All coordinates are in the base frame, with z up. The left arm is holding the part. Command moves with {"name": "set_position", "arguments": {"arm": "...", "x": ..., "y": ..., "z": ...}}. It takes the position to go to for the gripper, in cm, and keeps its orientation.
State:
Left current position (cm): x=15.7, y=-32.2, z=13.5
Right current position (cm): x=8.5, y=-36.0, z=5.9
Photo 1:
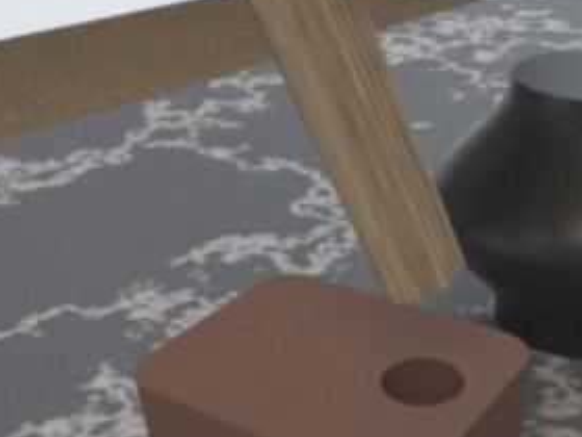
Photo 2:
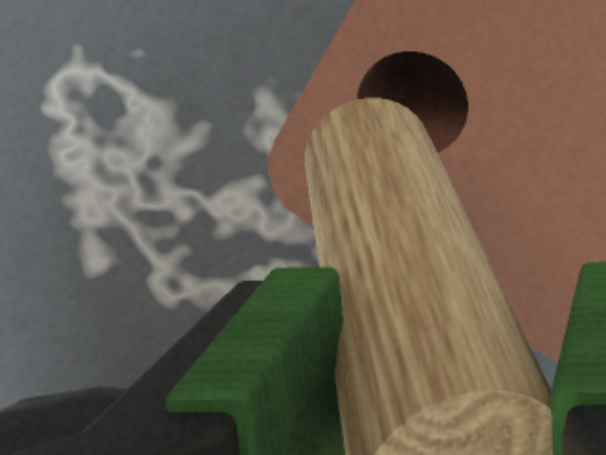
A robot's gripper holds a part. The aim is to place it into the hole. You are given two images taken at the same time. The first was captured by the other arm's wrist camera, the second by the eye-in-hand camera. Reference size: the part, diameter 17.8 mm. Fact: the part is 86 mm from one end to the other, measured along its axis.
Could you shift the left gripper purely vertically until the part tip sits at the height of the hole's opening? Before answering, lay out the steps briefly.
Now at x=15.7, y=-32.2, z=13.5
Move by x=0.0, y=0.0, z=-2.6
x: 15.7 + 0.0 = 15.7
y: -32.2 + 0.0 = -32.2
z: 13.5 - 2.6 = 10.9
=> {"name": "set_position", "arguments": {"arm": "left", "x": 15.7, "y": -32.2, "z": 10.9}}
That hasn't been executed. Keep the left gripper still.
{"name": "set_position", "arguments": {"arm": "left", "x": 15.7, "y": -32.2, "z": 13.5}}
